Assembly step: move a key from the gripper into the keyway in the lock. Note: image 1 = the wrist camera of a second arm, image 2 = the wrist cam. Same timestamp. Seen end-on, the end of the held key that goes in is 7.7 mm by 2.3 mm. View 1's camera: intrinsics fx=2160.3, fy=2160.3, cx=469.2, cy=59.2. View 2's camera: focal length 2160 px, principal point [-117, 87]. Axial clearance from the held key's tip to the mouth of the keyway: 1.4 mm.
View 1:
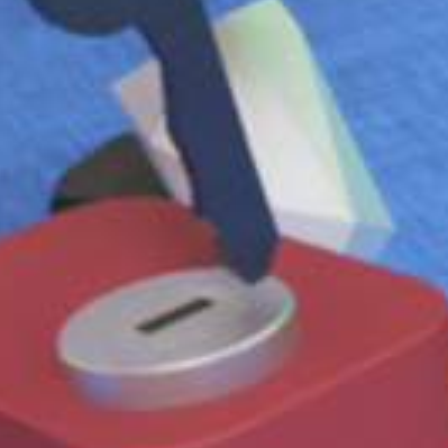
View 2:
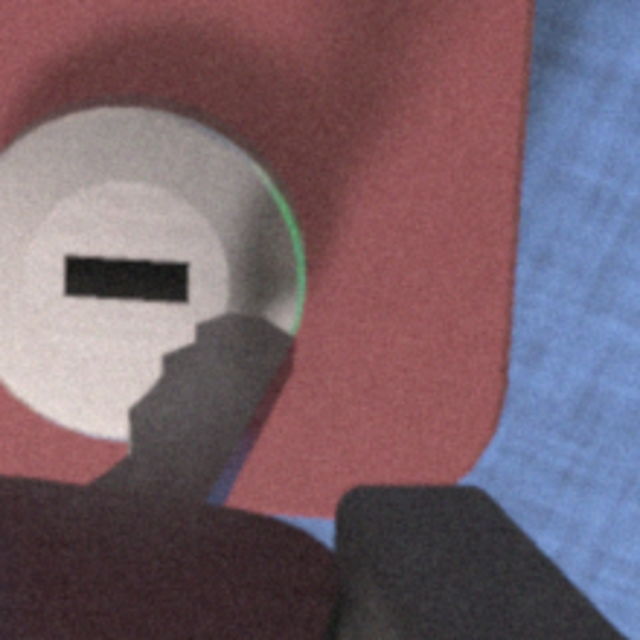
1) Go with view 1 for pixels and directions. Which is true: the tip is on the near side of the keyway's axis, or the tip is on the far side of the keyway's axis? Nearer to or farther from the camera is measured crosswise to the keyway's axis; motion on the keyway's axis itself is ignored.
Far side
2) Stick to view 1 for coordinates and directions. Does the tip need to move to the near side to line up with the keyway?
Yes
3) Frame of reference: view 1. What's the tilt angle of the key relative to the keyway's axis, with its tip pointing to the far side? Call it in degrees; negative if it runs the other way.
5.5
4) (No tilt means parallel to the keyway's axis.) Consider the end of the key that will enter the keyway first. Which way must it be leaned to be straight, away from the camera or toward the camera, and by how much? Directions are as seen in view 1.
Toward the camera, 5.5°
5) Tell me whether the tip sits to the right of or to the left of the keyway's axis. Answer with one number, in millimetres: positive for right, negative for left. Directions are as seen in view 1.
8
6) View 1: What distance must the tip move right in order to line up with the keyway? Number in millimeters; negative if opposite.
-8
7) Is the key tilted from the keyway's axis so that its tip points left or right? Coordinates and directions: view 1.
Right
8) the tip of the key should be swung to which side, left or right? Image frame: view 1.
left
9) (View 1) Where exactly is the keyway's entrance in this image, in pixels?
[175, 315]
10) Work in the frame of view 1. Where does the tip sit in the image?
[252, 278]
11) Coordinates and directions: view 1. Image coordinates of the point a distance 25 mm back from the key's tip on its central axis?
[178, 56]
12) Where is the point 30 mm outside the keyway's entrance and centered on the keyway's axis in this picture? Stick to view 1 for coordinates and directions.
[118, 26]
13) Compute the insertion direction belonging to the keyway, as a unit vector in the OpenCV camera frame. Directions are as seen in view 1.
[0.14, 0.95, 0.30]
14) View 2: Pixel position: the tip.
[244, 330]
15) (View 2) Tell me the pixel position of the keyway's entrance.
[126, 279]
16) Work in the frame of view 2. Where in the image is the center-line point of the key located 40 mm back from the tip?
[83, 597]
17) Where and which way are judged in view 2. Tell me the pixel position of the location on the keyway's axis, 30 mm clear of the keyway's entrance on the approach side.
[75, 450]
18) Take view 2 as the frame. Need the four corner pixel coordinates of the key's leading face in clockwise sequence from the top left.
[227, 312], [262, 316], [261, 348], [226, 344]
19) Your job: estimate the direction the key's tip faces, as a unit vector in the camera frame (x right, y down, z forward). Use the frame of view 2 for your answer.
[0.35, -0.23, 0.91]
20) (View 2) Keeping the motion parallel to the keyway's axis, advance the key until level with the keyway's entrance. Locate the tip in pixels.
[245, 323]
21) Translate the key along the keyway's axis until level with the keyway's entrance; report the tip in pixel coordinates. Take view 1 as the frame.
[255, 291]
